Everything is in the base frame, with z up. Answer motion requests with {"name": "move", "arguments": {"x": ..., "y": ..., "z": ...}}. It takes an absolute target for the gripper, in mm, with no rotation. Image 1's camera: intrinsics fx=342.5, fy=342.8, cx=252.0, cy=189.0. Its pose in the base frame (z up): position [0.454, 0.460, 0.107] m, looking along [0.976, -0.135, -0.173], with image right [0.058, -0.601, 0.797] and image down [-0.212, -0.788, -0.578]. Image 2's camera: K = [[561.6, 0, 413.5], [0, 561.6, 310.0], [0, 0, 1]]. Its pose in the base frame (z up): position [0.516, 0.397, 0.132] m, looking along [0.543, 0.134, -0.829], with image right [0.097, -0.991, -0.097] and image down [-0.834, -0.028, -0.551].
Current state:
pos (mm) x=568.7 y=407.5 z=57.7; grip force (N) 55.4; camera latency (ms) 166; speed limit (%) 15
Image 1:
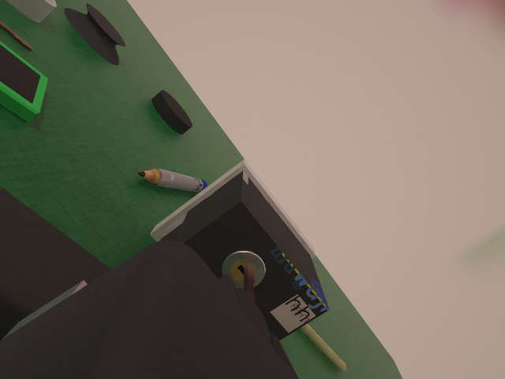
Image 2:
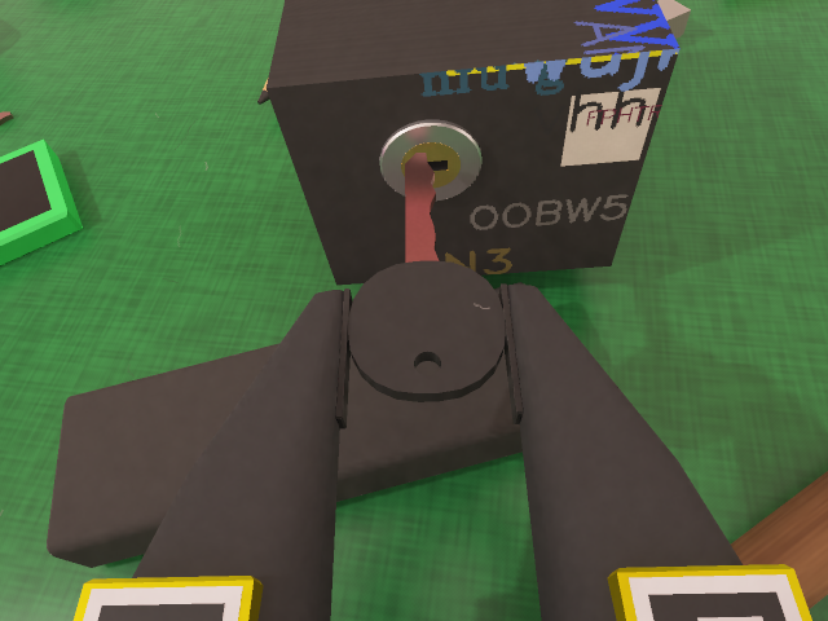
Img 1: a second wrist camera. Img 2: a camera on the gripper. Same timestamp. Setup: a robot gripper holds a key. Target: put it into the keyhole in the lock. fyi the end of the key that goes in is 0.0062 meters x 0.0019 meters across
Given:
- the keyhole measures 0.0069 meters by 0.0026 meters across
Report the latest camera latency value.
166 ms
